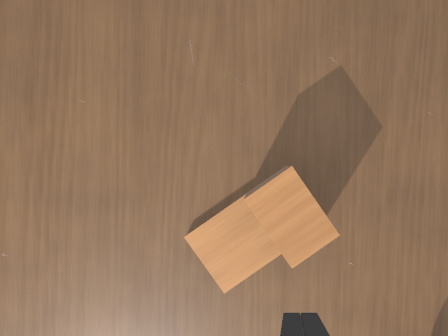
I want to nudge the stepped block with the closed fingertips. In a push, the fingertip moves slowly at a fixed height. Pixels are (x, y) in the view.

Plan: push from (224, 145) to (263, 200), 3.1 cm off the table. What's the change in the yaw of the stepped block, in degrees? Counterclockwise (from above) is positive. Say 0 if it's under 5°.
0
